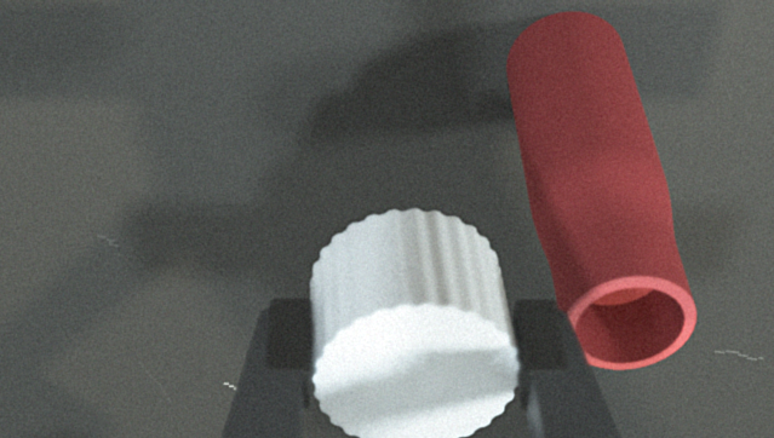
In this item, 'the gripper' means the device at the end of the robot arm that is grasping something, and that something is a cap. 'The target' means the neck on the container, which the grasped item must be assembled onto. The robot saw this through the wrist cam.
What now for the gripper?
Tilt the cap's back end 2.7° left, pivoting on its leading end. Shift the cap 33 mm right and 31 mm to the far side. Then slide it straight on.
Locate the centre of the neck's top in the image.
(629, 326)
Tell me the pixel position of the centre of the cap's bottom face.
(405, 283)
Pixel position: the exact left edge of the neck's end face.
(566, 335)
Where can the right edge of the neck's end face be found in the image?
(694, 317)
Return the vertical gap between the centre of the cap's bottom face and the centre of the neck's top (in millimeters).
15 mm
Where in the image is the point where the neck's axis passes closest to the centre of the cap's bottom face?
(645, 391)
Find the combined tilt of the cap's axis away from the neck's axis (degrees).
2.8°
